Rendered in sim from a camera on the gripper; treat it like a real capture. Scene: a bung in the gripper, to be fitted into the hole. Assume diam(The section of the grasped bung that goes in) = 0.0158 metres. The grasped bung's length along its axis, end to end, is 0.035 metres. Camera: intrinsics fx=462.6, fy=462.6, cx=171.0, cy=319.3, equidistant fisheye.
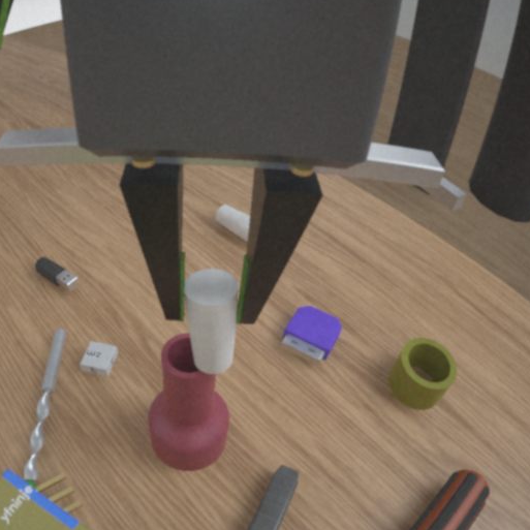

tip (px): [213, 358]
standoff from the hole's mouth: 2.0 mm
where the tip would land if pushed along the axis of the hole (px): [213, 362]
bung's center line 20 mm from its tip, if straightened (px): [216, 322]
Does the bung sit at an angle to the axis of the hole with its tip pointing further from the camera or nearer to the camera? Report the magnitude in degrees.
2° nearer
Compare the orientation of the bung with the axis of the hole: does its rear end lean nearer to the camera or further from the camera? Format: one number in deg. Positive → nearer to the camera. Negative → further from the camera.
-2
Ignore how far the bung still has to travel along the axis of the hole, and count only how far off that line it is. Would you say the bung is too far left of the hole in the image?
No
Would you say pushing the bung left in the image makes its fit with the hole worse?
No
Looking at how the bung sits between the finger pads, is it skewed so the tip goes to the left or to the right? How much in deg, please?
5° right
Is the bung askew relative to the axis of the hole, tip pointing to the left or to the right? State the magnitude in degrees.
4° right
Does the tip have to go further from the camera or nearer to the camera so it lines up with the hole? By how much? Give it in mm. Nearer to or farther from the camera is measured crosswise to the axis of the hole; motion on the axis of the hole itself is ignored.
2.9 mm further
